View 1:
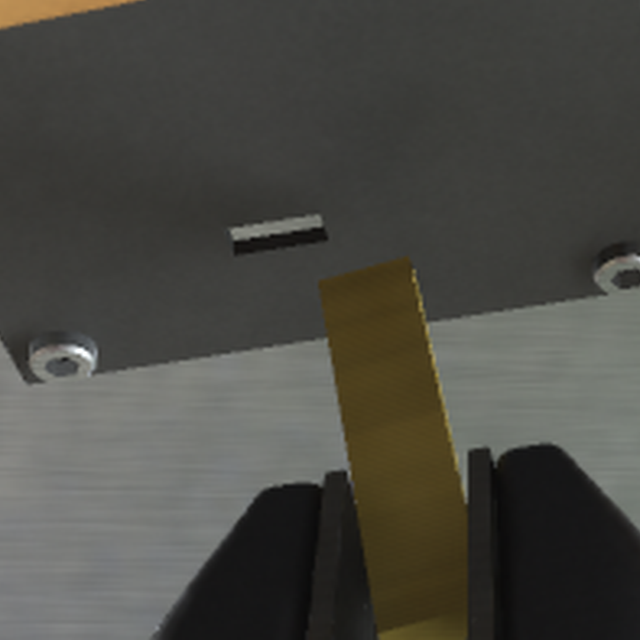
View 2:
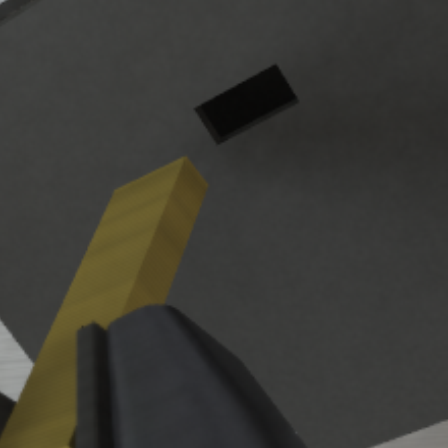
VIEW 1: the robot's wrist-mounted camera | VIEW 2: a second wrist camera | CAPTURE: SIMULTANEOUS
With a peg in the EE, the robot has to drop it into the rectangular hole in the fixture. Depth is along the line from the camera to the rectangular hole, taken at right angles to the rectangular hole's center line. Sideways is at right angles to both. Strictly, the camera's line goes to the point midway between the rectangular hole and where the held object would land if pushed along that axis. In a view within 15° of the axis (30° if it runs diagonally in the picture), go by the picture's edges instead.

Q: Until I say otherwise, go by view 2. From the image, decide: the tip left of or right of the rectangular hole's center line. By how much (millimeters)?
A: Left, 4 mm
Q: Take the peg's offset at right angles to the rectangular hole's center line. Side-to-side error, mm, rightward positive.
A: -4 mm
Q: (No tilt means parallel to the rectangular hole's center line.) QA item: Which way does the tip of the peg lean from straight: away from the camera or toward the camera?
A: The tip leans 10.7° toward the camera.
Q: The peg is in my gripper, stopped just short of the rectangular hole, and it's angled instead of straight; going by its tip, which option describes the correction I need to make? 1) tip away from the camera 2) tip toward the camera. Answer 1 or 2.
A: 1
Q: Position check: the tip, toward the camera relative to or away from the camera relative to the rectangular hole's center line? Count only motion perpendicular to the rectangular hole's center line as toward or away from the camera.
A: Away
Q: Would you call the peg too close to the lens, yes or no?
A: No
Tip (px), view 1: [367, 281]
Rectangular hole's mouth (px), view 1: [276, 235]
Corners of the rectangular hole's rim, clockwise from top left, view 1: [223, 229], [319, 214], [329, 240], [233, 255]
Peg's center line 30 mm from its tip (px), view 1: [425, 572]
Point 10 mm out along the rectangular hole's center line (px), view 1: [277, 330]
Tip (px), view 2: [161, 187]
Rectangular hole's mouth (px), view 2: [246, 105]
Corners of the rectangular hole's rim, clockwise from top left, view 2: [193, 108], [276, 63], [299, 102], [217, 145]
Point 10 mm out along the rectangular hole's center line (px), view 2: [226, 148]
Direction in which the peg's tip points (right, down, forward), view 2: [0.27, -0.65, 0.71]
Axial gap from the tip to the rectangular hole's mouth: 7 mm
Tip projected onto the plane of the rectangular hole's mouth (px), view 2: [177, 154]
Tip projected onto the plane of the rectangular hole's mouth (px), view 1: [364, 213]
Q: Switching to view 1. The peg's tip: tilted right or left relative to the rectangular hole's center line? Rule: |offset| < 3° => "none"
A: Left
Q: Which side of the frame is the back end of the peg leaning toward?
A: Right
